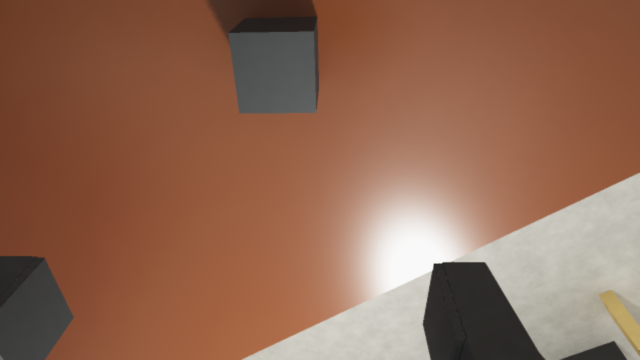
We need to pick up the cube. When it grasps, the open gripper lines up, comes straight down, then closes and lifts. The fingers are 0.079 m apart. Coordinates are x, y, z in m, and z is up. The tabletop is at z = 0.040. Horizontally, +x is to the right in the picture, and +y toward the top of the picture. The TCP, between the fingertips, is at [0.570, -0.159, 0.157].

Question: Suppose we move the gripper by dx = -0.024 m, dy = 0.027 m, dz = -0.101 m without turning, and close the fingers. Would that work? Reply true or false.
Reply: true
